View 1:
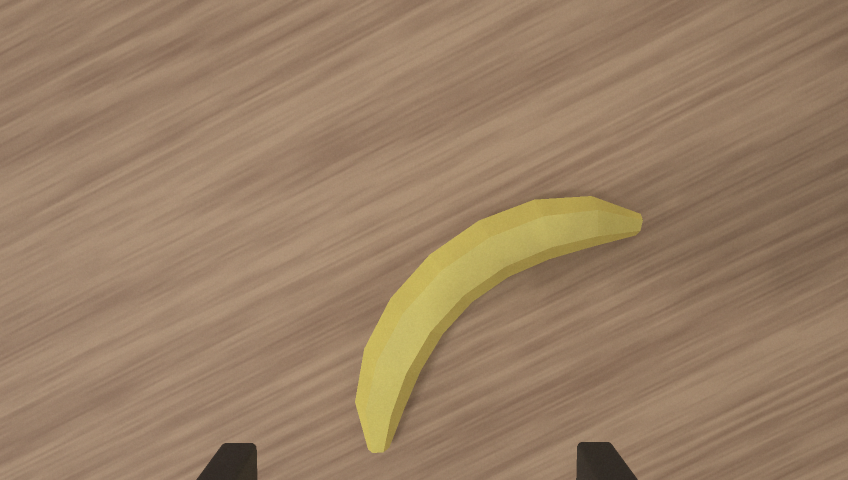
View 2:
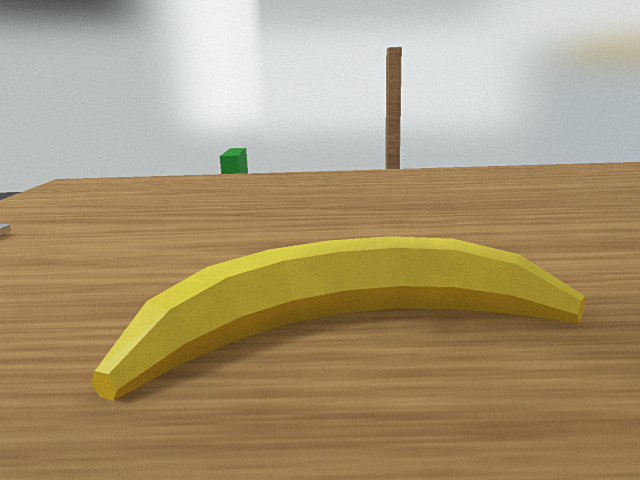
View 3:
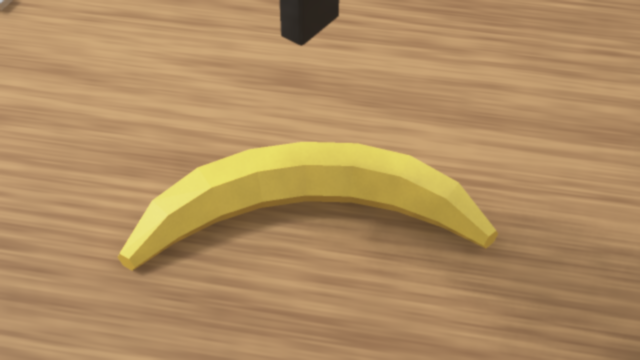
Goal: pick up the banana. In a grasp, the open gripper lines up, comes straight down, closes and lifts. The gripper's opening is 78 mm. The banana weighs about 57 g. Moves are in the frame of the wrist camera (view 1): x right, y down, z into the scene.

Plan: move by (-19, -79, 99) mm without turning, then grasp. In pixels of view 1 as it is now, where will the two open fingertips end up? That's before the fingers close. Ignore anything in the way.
(277, 189) and (469, 189)

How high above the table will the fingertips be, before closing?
17 mm

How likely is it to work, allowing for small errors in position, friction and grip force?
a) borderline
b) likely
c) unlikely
c
